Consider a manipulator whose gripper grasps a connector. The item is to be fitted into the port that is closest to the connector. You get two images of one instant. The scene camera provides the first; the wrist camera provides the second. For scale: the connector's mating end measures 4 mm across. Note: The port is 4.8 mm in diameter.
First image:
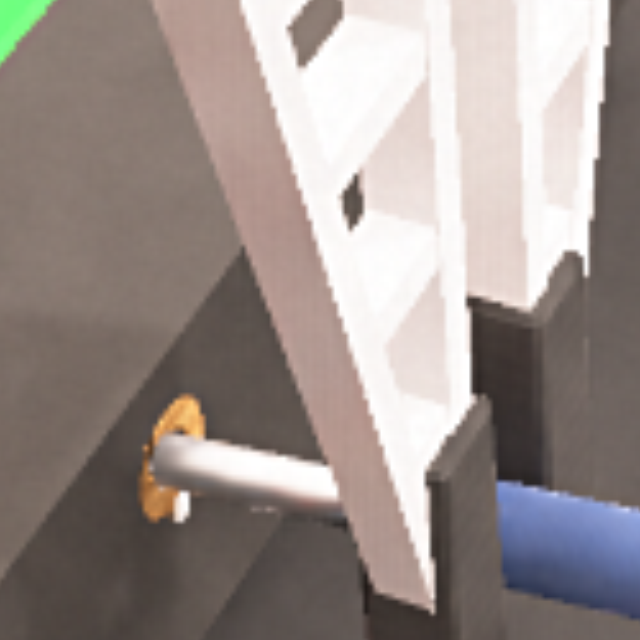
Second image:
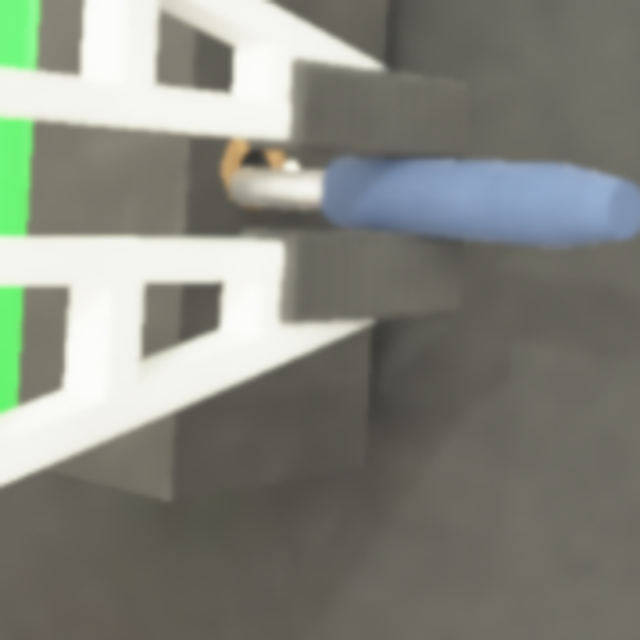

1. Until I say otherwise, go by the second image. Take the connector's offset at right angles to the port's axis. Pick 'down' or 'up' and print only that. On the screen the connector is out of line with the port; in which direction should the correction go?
up

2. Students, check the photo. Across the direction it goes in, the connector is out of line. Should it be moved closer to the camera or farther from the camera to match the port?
Farther

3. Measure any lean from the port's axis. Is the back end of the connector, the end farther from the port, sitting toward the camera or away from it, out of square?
Toward the camera

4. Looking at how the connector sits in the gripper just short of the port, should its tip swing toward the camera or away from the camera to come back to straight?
Its tip should swing 8° toward the camera.

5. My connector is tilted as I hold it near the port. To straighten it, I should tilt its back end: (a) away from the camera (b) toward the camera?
a
